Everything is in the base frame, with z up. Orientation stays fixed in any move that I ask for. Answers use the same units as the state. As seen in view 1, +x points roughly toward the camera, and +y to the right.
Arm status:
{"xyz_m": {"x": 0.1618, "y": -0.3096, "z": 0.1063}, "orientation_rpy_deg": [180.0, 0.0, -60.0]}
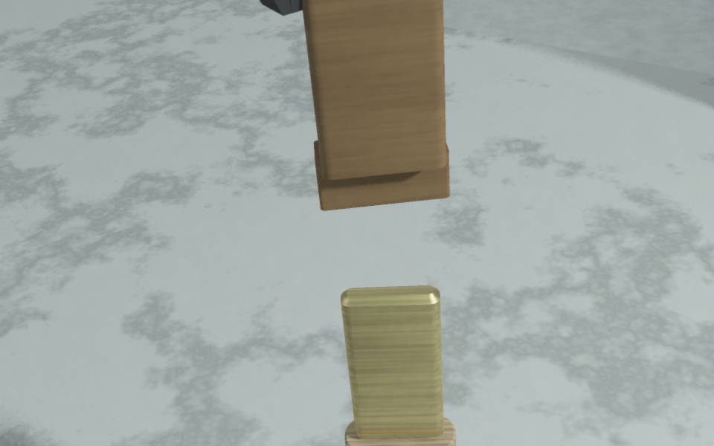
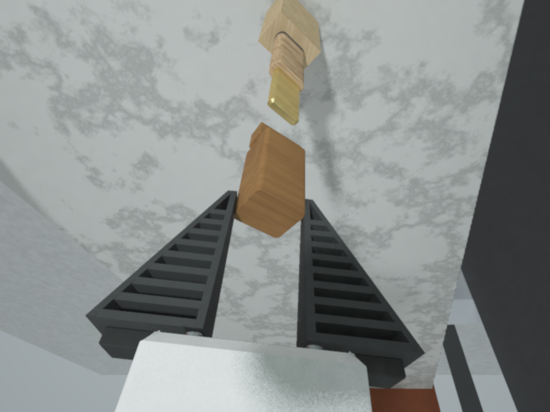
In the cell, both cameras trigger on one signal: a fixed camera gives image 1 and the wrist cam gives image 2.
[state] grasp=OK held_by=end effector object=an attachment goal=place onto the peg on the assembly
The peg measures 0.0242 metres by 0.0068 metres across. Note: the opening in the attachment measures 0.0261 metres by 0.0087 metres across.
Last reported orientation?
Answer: [180.0, 0.0, -60.0]
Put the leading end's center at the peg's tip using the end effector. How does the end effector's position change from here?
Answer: {"x": 0.0040, "y": -0.0003, "z": -0.0261}
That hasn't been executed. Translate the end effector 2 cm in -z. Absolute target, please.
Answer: {"x": 0.1618, "y": -0.3096, "z": 0.0863}
